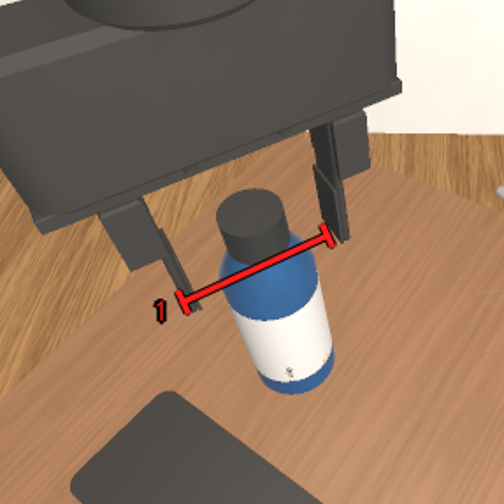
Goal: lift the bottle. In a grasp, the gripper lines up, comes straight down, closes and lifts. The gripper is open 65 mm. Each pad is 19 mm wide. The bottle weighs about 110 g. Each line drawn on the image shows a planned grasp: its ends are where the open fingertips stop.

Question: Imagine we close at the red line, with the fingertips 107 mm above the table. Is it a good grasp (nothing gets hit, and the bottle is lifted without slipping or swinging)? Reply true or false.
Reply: false
